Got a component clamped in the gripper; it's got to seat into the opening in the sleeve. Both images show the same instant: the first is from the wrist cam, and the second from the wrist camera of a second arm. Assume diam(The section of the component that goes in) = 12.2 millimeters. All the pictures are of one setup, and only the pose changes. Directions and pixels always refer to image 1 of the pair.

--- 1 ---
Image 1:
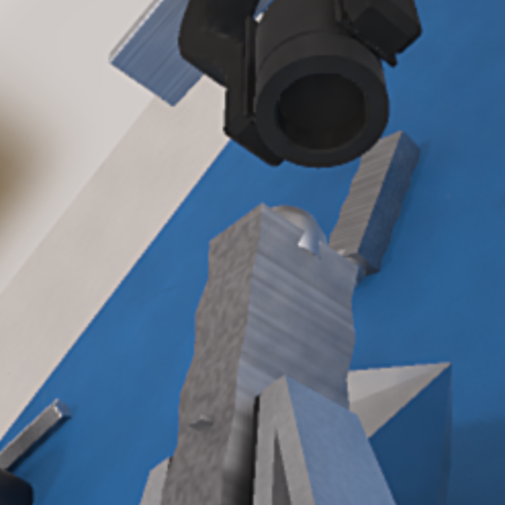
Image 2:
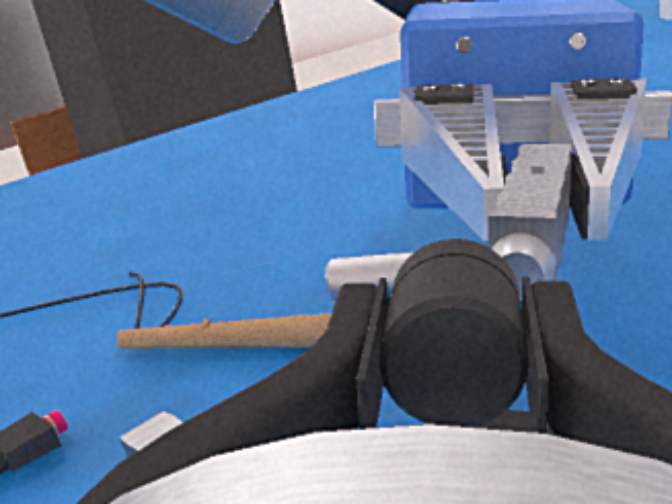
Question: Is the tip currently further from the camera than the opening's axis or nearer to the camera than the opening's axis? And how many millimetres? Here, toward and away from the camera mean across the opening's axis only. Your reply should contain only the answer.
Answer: further, 9 mm

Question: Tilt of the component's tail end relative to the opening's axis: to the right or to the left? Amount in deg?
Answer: left, 6.7°
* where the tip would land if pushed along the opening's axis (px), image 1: x=285, y=165
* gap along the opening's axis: 15 mm

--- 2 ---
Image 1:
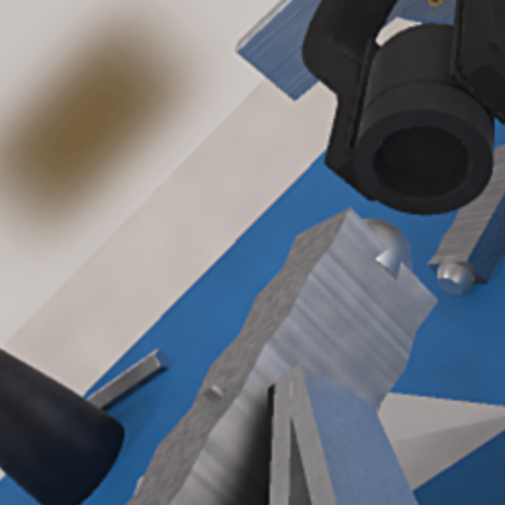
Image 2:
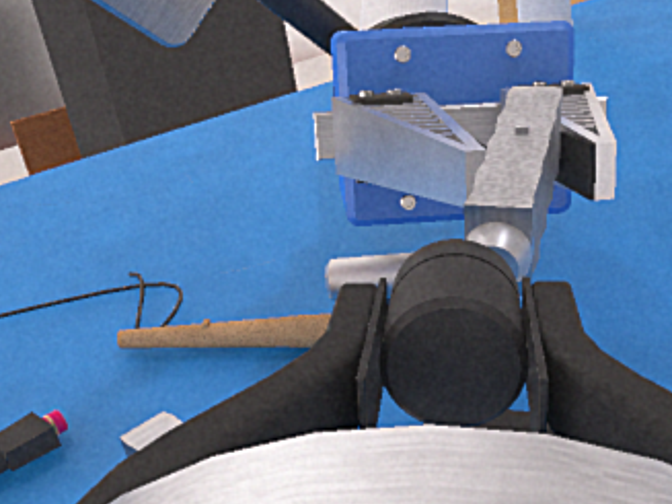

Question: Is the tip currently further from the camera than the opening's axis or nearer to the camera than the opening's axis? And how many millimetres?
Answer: further, 5 mm

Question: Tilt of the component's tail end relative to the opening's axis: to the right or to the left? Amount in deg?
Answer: left, 15.5°
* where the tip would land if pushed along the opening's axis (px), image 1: x=389, y=184
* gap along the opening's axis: 13 mm

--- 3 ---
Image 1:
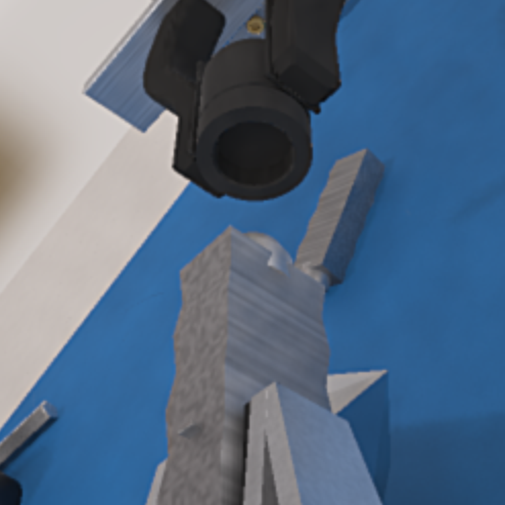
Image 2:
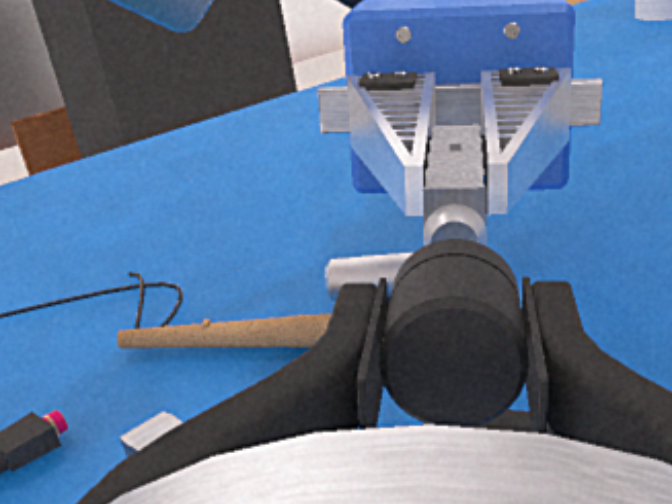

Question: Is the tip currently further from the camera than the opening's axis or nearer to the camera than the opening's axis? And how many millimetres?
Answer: 0 mm

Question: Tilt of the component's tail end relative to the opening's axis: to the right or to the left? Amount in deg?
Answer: left, 0.1°
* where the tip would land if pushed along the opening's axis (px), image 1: x=254, y=154
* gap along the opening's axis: 26 mm

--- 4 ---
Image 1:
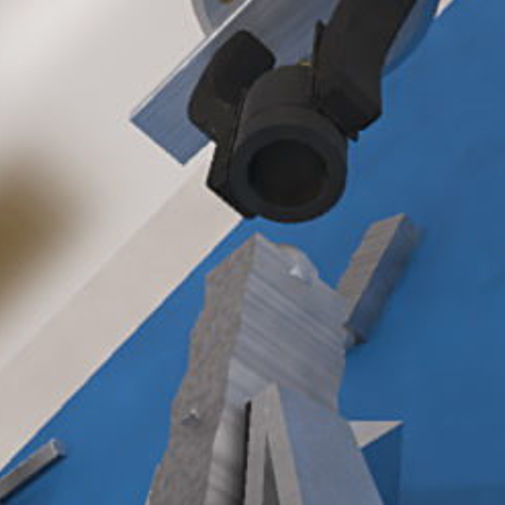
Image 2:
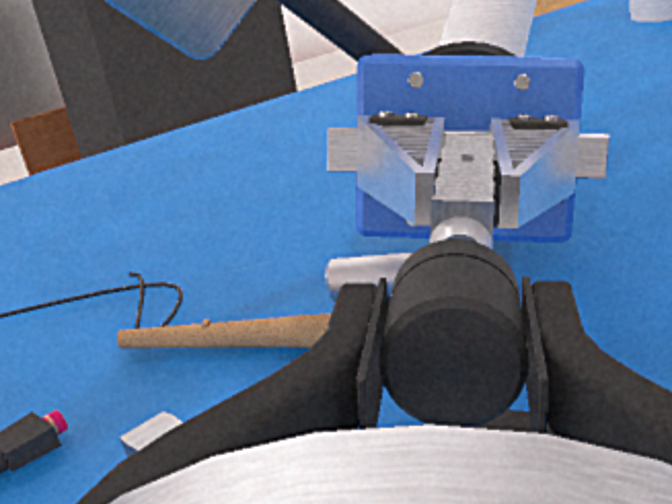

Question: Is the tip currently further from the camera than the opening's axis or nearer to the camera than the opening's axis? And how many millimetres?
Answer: further, 2 mm

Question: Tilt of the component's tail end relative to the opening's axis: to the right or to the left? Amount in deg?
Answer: left, 1.1°
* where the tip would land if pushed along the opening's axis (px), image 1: x=291, y=183
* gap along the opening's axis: 23 mm

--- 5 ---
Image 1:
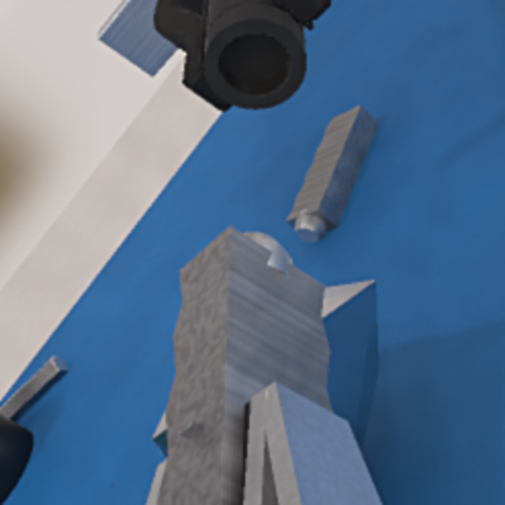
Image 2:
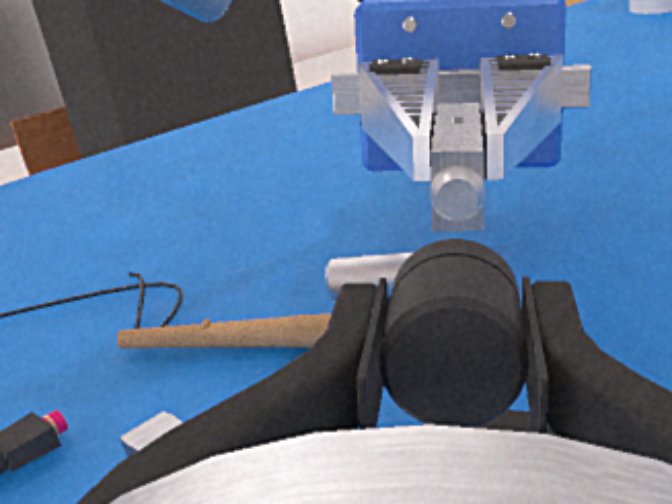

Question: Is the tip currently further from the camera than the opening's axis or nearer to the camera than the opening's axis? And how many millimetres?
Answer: 0 mm

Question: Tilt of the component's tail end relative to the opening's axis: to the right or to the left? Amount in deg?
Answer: 0.0°
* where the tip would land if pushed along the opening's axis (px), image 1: x=255, y=66
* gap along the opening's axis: 55 mm

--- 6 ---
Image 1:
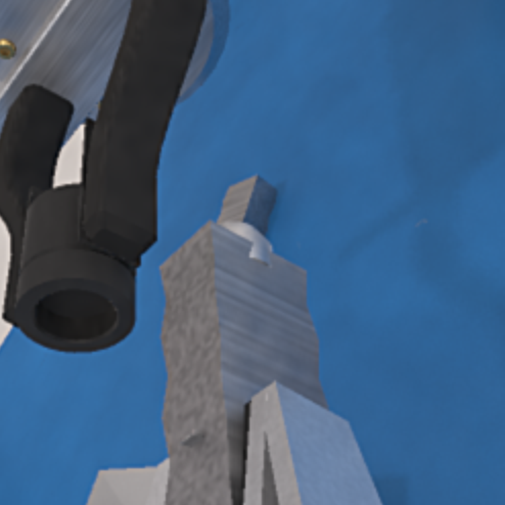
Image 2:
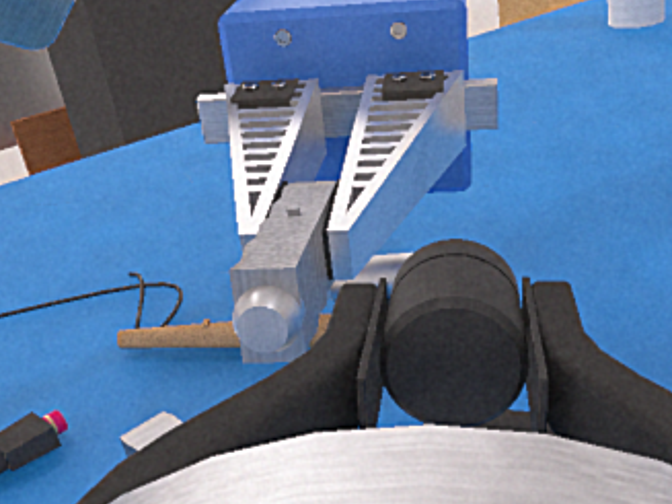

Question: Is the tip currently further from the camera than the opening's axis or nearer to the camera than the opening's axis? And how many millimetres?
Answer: nearer, 23 mm

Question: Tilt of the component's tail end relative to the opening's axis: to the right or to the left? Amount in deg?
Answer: 0.0°
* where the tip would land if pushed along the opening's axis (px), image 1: x=229, y=220
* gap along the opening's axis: 5 mm
